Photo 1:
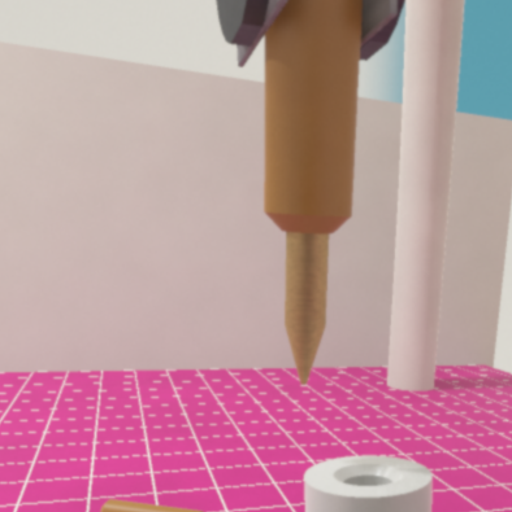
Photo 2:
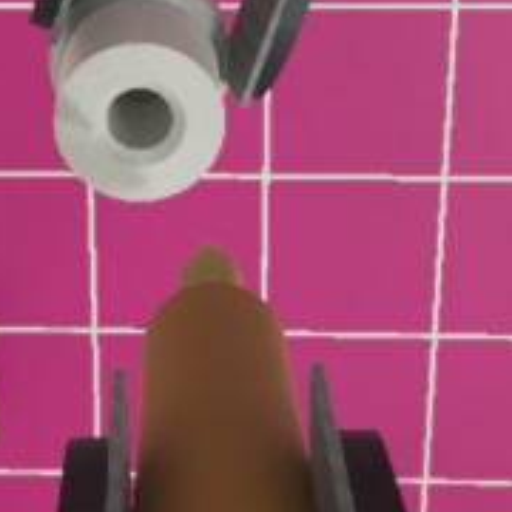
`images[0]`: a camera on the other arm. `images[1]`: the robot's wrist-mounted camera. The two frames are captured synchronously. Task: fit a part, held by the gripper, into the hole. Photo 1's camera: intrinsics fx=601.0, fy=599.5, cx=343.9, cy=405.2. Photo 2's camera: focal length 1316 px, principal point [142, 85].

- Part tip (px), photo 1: [303, 383]
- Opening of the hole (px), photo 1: [367, 474]
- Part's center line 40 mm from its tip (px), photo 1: [313, 19]
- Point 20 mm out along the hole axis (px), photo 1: [366, 310]
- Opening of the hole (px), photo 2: [139, 124]
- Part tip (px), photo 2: [208, 245]
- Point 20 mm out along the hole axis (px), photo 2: [138, 225]
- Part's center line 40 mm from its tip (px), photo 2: [223, 498]
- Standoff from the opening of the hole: 10.7 mm
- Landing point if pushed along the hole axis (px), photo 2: [203, 191]
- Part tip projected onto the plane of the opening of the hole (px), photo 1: [306, 464]

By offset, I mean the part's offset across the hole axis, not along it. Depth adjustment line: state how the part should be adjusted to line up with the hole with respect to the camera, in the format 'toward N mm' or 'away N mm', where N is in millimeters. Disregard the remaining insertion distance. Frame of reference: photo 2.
toward 7.0 mm

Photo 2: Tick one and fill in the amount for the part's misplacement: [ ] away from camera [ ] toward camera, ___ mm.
Away from camera, 7.0 mm

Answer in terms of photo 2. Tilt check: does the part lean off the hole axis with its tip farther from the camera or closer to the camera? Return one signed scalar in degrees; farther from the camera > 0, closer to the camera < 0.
8

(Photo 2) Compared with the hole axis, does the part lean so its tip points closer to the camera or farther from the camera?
Farther

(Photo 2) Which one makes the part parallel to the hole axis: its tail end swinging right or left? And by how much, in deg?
Right, 1°
